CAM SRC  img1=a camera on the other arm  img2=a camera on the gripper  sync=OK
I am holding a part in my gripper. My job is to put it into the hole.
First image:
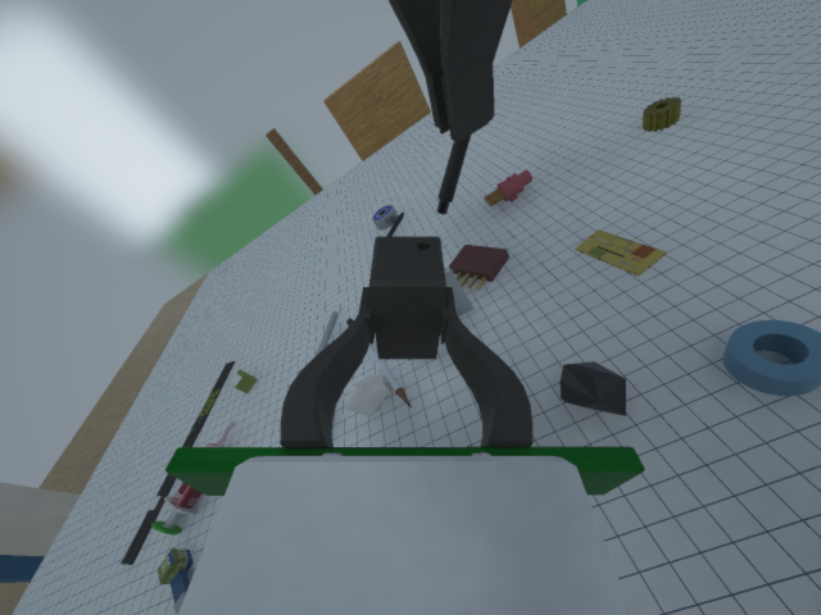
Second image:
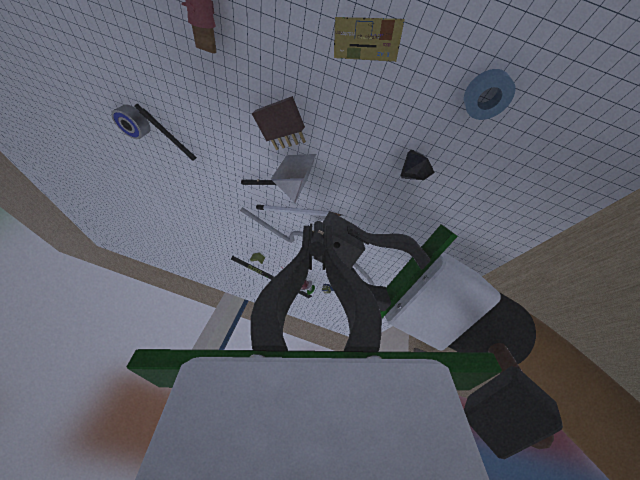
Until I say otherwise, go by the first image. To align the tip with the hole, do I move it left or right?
left
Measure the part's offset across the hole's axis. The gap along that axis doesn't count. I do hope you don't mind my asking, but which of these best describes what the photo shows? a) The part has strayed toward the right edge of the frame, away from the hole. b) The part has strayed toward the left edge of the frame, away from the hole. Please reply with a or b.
a
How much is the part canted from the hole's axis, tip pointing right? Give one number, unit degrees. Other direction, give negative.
-10
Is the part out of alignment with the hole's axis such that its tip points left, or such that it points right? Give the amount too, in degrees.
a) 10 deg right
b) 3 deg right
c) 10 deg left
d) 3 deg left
c
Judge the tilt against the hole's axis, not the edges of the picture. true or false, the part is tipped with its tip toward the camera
true
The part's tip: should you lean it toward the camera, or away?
away
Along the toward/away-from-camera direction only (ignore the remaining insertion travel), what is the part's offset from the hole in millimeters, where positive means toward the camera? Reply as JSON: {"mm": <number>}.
{"mm": -21.9}
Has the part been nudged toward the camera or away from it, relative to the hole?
Away from it
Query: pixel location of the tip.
(441, 212)
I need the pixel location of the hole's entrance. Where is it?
(423, 246)
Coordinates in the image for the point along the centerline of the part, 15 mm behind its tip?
(451, 178)
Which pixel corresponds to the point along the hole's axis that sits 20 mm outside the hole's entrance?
(425, 200)
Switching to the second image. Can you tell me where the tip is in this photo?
(318, 224)
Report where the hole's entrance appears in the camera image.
(336, 245)
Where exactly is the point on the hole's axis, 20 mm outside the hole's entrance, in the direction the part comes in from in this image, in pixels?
(338, 257)
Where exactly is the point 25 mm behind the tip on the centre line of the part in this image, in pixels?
(318, 230)
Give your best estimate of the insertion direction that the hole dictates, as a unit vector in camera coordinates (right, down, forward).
[0.00, -0.42, 0.91]
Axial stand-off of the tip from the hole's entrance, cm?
0.31 cm
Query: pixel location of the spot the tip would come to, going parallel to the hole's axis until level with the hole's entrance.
(318, 222)
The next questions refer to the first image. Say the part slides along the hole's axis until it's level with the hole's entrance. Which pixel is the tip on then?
(440, 218)
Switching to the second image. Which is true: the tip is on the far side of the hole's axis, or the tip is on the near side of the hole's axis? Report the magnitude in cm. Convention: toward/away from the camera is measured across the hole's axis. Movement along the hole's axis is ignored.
near side, 1.93 cm
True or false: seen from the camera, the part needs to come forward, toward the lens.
False
